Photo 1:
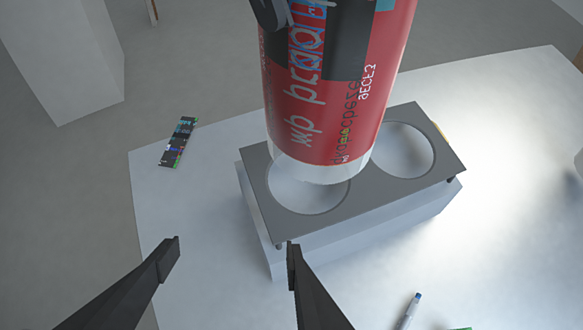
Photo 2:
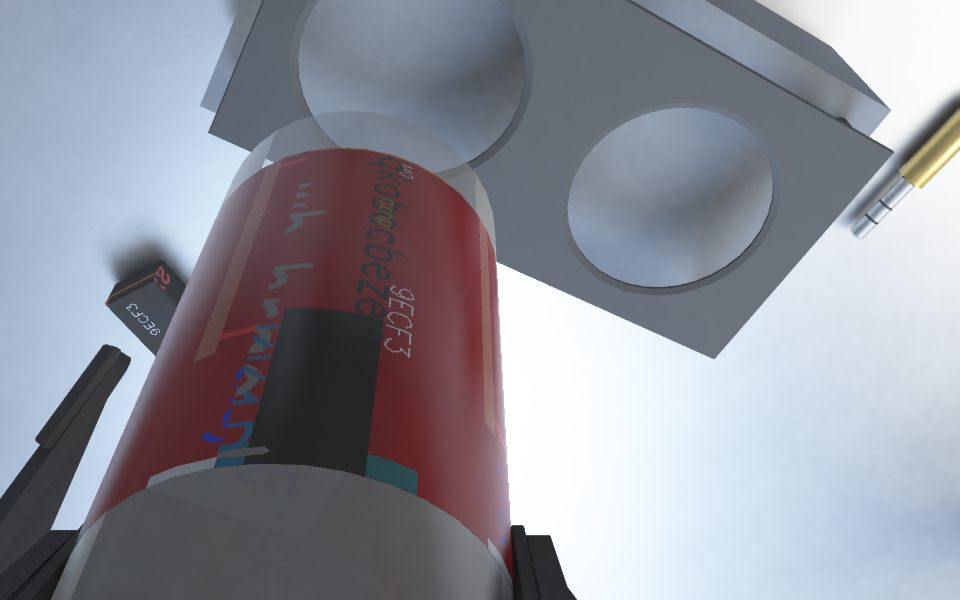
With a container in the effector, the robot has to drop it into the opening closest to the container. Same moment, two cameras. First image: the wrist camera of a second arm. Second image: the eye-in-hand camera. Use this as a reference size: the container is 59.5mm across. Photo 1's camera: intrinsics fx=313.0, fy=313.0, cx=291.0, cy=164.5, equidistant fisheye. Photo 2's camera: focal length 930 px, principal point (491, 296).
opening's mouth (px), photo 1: (308, 177)
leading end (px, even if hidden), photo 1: (319, 141)
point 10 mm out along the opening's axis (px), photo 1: (309, 169)
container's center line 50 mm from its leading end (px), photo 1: (327, 73)
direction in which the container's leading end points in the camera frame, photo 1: [0.00, 0.56, 0.83]
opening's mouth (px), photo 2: (412, 75)
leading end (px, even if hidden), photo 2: (361, 231)
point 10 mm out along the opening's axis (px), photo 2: (410, 90)
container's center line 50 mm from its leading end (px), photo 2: (336, 374)
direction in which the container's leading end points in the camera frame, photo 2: [-0.02, -0.57, 0.82]
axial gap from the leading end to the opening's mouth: 61.7 mm
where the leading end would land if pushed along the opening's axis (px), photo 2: (379, 116)
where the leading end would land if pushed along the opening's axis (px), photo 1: (312, 194)

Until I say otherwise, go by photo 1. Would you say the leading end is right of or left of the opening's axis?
right

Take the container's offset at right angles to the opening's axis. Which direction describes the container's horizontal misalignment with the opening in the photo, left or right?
Right

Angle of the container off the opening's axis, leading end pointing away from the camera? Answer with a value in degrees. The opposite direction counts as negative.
0

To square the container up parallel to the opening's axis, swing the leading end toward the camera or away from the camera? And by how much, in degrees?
0°

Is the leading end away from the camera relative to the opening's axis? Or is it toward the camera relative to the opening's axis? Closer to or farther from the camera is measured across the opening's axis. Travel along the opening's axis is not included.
toward

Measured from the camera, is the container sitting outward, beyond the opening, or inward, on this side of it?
Inward
